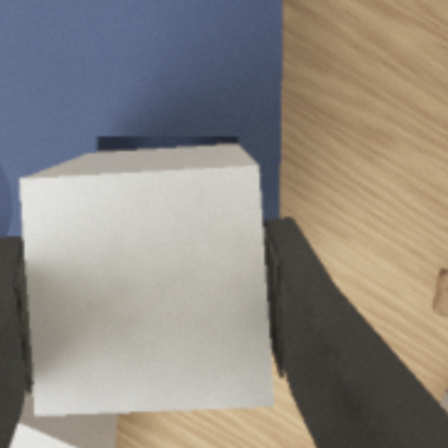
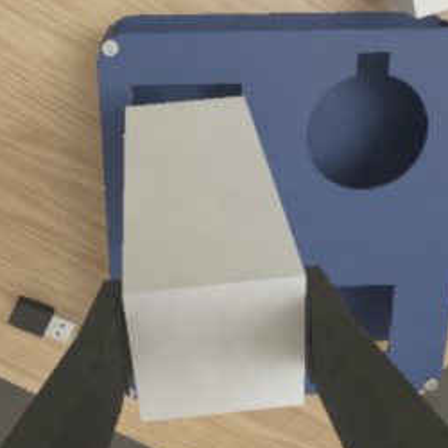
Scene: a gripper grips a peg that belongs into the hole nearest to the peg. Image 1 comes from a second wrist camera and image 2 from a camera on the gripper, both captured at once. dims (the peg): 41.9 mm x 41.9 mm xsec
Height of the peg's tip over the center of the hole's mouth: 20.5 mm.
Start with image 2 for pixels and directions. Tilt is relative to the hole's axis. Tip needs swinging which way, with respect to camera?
Away from the camera.

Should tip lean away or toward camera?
away

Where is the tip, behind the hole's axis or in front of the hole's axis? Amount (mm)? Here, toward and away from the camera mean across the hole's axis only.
0.1 mm in front

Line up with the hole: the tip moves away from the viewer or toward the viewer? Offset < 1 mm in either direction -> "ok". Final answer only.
ok

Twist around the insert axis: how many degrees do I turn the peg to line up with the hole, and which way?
4°, clockwise

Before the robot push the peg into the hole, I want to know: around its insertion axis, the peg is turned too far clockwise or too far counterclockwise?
Too far counterclockwise

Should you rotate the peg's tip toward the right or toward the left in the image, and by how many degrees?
Toward the right, 2°

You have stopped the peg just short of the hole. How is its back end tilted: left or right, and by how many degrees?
Right, 2°

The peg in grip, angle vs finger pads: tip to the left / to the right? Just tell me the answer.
left
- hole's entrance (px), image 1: [167, 204]
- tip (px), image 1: [167, 222]
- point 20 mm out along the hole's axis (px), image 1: [168, 222]
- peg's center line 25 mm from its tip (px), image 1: [164, 234]
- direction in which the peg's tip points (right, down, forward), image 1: [0.08, 0.01, 1.00]
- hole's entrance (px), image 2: [187, 136]
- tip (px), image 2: [189, 154]
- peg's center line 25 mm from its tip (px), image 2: [194, 188]
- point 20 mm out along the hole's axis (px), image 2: [188, 153]
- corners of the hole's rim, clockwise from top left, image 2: [131, 85], [241, 83], [240, 185], [135, 187]
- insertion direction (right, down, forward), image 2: [-0.04, -0.37, 0.93]
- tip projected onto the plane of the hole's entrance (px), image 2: [187, 136]
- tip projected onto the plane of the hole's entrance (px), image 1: [167, 205]

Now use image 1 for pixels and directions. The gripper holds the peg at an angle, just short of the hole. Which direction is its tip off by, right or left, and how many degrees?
Right, 3 degrees
